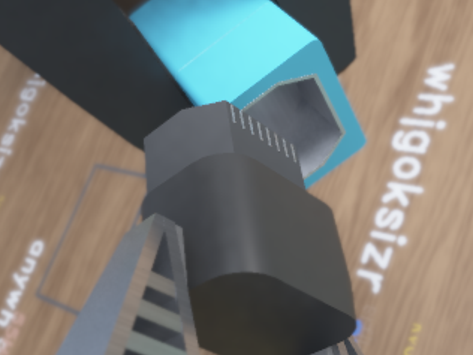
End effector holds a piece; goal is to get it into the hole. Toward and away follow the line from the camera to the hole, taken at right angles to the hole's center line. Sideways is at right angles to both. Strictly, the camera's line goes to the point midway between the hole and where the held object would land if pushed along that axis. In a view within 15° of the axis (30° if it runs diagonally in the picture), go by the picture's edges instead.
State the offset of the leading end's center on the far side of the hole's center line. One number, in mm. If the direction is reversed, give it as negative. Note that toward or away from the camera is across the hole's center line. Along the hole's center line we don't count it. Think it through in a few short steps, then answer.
Leading end at (227, 145), hole at (294, 132)
Gap along the axis ≈ 4.1 mm
Pushed straight in, it lands at (215, 130)
Its miss has a component of 53.2 px towards the camera
Scale that way ≈ 4.16 px/mm
Offset = 53.2 / 4.16 = 12.8 mm
Answer: -12.8

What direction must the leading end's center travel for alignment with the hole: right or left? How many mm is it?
9.2 mm right

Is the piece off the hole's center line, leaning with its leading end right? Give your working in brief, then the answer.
Leading end at (227, 145)
20 mm back along its center line: (244, 258)
If it were straight, that would be at (299, 232)
The difference has a component of 58.7 px left
At about 7.52 px/mm, that's 58.7 / 7.52 = 7.8 mm
Its tail end leans asin(7.8 / 20) = 23° that way, so its leading end points right
Answer: Yes

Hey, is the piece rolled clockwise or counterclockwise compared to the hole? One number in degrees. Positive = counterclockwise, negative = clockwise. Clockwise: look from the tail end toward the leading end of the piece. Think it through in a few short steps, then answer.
Across its leading end, its midline runs from (195, 167) to (261, 122)
Matched to the hole, that would run from (187, 160) to (269, 130)
So it's rolled about 19° counterclockwise
Answer: 19
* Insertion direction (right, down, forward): [-0.35, -0.57, 0.75]
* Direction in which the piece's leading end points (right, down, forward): [0.00, -0.75, 0.66]
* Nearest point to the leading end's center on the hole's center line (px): (308, 146)
